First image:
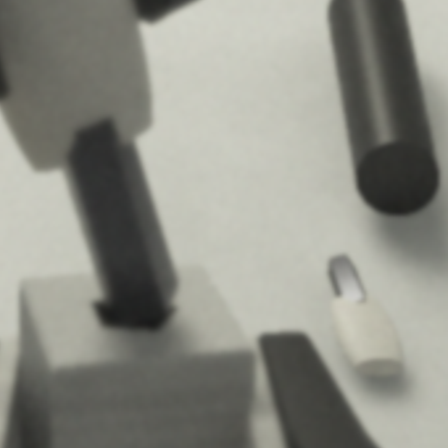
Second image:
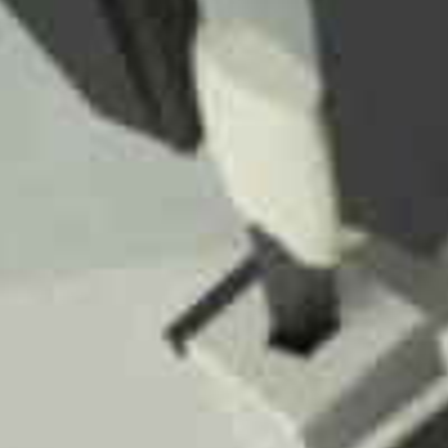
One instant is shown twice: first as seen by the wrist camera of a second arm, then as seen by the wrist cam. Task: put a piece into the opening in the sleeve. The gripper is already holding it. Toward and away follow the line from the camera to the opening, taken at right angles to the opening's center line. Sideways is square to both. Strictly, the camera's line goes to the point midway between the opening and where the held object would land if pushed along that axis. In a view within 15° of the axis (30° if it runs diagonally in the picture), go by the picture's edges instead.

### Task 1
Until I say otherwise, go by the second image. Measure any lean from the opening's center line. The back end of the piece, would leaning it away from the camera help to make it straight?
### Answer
Yes
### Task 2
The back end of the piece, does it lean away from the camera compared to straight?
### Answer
No
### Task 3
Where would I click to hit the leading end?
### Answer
(303, 308)
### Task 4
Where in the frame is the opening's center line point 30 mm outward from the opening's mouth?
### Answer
(190, 87)
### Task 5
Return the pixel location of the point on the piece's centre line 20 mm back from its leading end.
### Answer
(282, 195)
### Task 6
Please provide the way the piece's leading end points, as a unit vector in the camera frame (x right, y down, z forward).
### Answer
[0.00, 0.37, 0.93]
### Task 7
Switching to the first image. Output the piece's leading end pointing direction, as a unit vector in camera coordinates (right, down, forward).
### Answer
[0.28, 0.93, 0.22]
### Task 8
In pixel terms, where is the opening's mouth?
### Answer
(133, 311)
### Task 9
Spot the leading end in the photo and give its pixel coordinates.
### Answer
(143, 303)
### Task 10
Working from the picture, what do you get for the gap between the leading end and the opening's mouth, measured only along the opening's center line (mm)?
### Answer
1
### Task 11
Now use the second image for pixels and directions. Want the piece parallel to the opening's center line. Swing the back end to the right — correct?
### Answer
No
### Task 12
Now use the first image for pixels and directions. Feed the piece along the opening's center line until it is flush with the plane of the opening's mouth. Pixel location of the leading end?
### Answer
(143, 317)
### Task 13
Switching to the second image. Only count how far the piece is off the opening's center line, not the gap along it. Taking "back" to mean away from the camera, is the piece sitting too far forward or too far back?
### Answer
too far back
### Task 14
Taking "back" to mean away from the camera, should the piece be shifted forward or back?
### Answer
forward
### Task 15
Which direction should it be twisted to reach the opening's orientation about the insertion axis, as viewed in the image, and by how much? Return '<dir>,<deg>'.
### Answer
clockwise,6
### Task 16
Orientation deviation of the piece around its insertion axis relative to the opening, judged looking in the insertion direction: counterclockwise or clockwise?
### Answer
counterclockwise
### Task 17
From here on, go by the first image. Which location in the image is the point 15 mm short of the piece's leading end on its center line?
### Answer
(94, 146)
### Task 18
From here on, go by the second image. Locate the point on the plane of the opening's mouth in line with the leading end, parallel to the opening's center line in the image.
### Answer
(307, 316)
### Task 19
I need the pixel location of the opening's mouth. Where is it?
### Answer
(303, 327)
